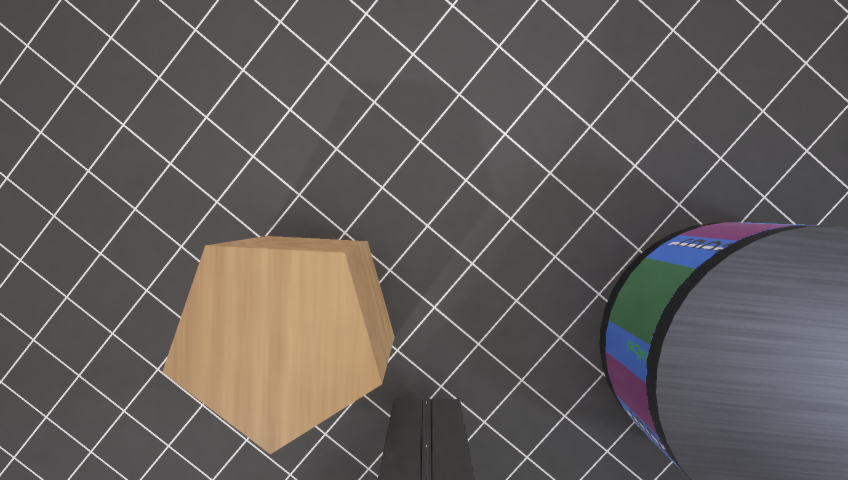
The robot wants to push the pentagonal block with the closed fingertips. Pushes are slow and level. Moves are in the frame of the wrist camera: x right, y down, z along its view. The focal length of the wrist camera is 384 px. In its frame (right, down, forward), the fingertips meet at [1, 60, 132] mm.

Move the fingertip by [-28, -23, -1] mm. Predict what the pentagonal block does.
It slides along with almost no turn.

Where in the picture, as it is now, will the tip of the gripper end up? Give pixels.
[345, 350]

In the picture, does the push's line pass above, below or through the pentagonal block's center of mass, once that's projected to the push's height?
Through it

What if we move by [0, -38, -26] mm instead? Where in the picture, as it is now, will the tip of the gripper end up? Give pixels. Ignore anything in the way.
[427, 320]
